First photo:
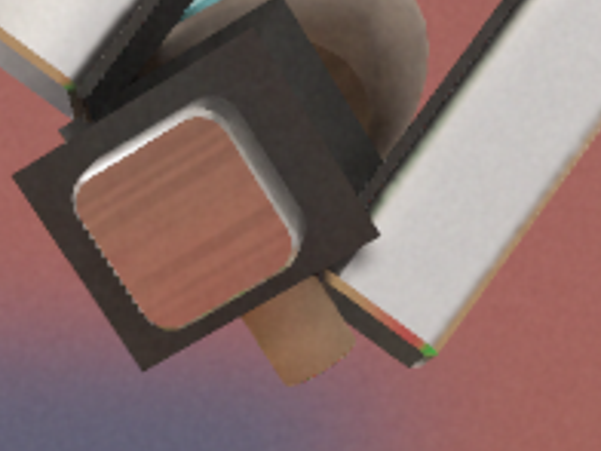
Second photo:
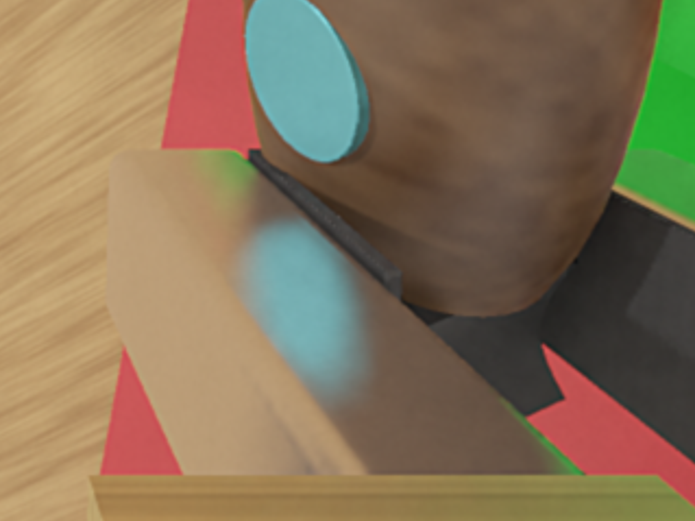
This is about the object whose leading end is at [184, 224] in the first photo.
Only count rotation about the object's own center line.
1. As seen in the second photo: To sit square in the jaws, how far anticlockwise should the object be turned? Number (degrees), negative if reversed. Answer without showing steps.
-24
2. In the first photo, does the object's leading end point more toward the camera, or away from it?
toward
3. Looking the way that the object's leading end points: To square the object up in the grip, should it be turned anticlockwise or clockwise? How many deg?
clockwise, 24°
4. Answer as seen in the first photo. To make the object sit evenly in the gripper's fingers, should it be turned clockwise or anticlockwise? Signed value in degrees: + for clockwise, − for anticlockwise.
-24
